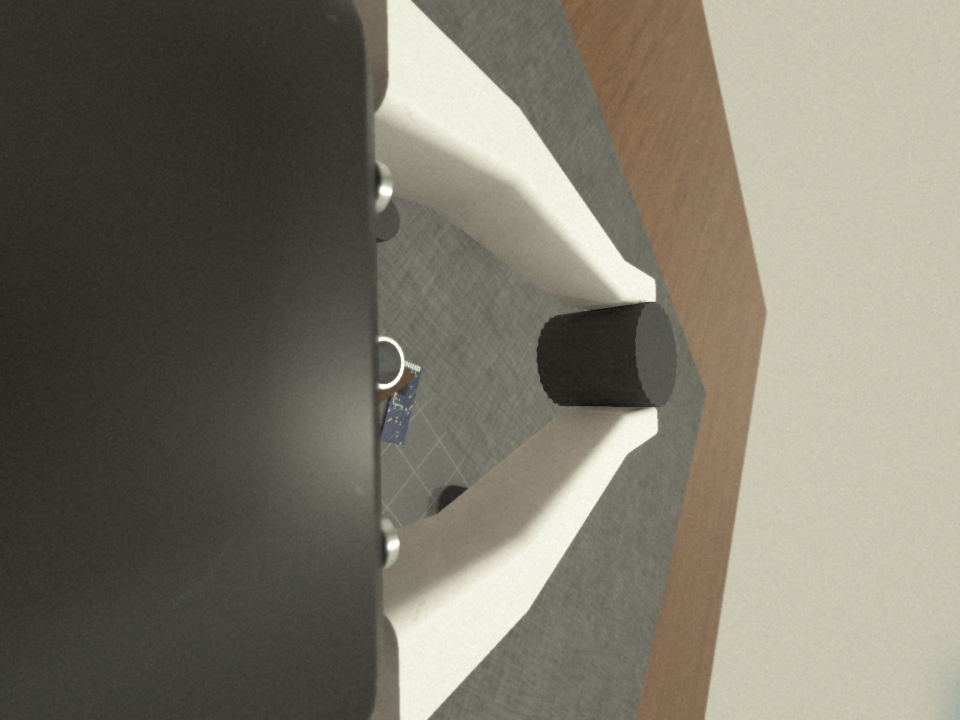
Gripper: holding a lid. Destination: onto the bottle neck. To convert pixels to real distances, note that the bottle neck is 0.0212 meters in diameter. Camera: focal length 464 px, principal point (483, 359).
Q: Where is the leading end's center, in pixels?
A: (563, 360)

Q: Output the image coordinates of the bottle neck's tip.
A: (384, 362)

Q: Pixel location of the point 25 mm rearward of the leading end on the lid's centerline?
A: (644, 354)

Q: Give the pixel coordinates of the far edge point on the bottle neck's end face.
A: (404, 362)

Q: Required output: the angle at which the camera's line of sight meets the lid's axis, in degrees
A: 57.9 deg

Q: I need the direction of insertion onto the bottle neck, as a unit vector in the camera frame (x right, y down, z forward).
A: [-0.76, 0.01, 0.65]

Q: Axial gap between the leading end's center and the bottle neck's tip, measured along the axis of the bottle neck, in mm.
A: 77.4 mm

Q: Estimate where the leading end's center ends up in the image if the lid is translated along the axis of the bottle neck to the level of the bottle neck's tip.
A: (397, 361)

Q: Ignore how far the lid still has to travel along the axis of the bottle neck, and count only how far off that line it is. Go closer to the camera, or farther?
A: Closer.

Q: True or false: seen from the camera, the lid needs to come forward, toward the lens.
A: True

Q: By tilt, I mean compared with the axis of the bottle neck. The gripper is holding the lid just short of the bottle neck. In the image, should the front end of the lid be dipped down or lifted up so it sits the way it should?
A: up

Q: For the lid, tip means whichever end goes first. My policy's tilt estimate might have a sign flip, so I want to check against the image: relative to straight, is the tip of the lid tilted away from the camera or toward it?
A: The tip is tilted away from the camera.

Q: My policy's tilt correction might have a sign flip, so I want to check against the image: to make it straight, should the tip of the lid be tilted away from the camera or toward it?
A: The tip should be tilted toward the camera.
